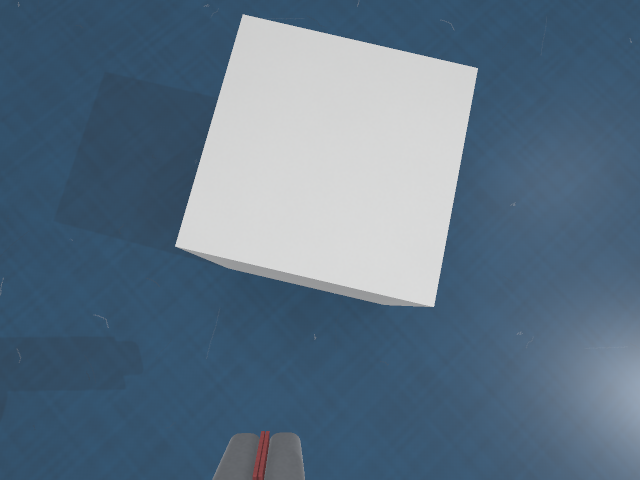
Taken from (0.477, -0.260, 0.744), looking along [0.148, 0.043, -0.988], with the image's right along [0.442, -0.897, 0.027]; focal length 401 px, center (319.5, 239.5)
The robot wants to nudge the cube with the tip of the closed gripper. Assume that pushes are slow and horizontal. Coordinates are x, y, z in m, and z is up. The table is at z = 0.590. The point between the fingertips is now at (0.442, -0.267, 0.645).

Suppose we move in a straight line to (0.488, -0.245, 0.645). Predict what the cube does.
It slides, and turns clockwise by about 5° (seen from above).

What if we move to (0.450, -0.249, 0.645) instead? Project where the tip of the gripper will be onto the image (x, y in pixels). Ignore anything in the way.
(215, 384)

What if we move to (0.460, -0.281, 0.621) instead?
(344, 387)

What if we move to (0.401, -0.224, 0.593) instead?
(115, 455)
